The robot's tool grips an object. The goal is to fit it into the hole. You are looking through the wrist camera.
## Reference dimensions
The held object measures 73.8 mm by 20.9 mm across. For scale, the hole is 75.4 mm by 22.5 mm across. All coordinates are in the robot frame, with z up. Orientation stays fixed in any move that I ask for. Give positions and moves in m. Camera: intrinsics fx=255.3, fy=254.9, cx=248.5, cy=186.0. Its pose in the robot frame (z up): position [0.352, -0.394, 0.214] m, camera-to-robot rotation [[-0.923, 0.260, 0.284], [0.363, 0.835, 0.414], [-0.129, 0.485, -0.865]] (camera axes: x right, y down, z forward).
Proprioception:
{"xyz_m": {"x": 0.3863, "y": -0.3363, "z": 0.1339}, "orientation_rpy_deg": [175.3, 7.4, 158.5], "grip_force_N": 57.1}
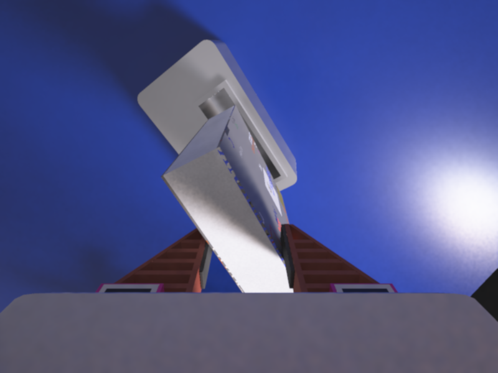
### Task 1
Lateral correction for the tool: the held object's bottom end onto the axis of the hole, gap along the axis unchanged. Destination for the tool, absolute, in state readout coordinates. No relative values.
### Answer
{"x": 0.3882, "y": -0.3466, "z": 0.1339}
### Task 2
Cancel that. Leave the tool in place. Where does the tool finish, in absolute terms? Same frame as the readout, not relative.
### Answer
{"x": 0.3863, "y": -0.3363, "z": 0.1339}
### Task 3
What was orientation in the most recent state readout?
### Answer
[175.3, 7.4, 158.5]
